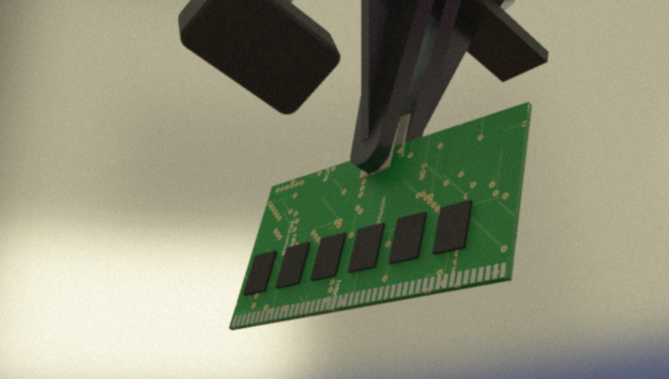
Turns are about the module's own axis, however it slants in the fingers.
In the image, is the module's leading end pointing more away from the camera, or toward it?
toward
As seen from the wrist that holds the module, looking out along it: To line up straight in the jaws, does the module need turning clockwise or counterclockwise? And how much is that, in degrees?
clockwise, 6°
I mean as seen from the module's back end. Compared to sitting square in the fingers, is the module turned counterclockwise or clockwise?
counterclockwise
